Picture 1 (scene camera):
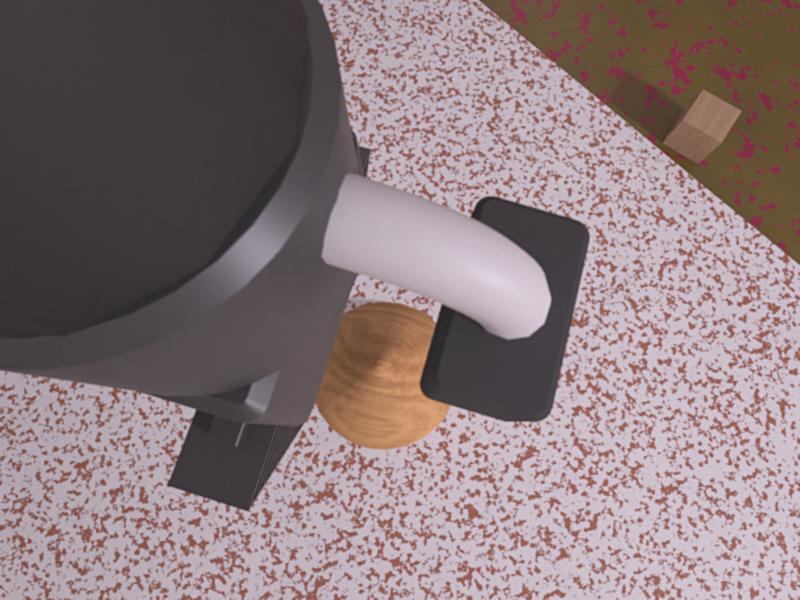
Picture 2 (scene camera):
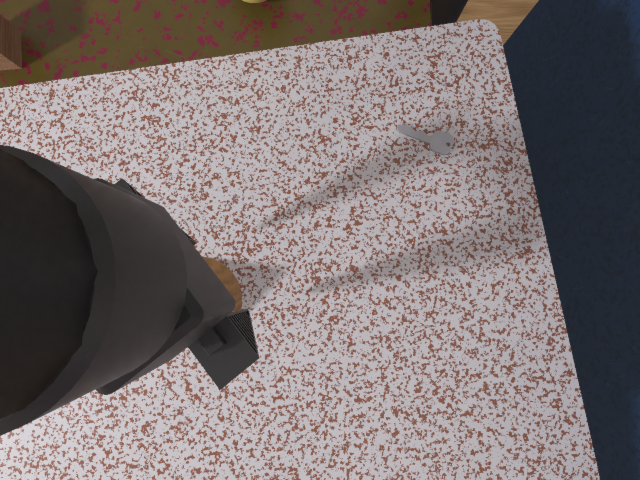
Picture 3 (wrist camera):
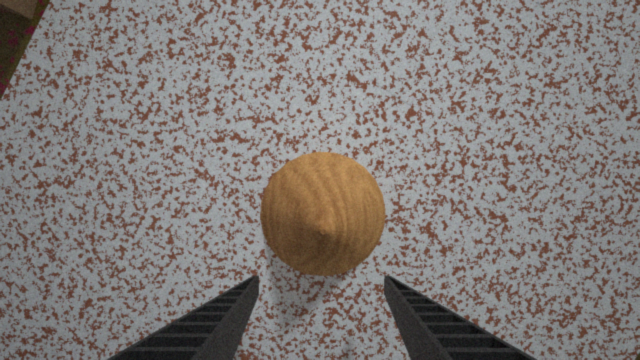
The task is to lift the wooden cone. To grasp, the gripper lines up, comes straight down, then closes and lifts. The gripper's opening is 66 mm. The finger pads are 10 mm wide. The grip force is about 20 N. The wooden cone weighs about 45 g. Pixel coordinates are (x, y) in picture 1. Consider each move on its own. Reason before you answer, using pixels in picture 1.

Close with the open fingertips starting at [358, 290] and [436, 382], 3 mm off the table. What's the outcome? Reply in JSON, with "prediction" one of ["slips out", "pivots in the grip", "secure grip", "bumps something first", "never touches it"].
Way in: a finger hits the wooden cone at [430, 386].
Answer: {"prediction": "bumps something first"}

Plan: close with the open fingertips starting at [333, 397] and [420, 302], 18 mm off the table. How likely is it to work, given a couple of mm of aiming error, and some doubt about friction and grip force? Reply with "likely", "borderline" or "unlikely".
Way in: clear.
The fingers overlap it by 24 mm from their tips.
They meet a corner or a slope.
That's too steep for friction to hold.
Answer: unlikely
